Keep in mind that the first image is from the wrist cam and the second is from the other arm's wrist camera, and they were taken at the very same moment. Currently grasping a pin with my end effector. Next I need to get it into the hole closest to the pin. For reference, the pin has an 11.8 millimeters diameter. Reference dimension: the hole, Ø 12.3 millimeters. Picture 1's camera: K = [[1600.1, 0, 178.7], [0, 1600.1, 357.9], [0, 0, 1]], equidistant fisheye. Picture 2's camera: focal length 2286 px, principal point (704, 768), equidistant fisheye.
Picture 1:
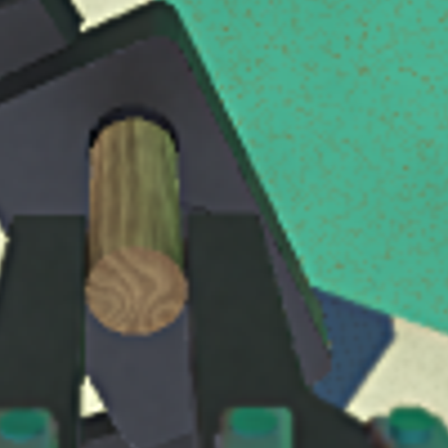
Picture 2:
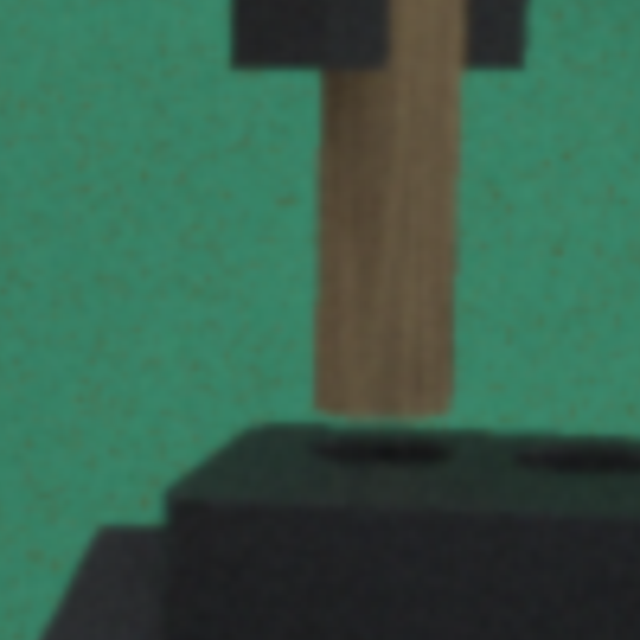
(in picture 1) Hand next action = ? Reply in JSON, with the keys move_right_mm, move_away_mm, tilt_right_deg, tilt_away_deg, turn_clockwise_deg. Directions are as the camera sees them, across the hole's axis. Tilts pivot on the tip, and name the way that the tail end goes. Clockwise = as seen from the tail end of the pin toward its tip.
{"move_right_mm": -0.1, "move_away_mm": 0.1, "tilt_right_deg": 0, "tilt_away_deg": 0, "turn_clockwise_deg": 0}

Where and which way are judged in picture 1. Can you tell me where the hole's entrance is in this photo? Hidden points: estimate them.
(133, 148)

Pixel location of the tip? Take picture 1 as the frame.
(134, 158)

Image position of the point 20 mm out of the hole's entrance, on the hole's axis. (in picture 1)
(133, 209)

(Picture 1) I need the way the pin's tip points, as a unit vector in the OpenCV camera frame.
[-0.03, -0.52, 0.86]

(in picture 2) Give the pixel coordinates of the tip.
(383, 408)

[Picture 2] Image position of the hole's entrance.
(382, 450)

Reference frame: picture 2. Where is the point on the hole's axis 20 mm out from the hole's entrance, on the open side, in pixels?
(387, 217)

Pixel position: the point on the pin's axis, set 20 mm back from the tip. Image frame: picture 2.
(388, 174)

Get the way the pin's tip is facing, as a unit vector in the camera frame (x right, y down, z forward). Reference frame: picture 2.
[-0.05, 0.95, 0.31]

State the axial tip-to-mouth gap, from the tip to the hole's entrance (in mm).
4 mm

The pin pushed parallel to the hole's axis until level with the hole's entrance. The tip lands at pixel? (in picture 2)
(382, 450)

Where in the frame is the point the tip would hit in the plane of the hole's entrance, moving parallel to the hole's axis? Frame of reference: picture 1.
(133, 147)

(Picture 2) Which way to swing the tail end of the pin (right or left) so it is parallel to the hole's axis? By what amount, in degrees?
0°
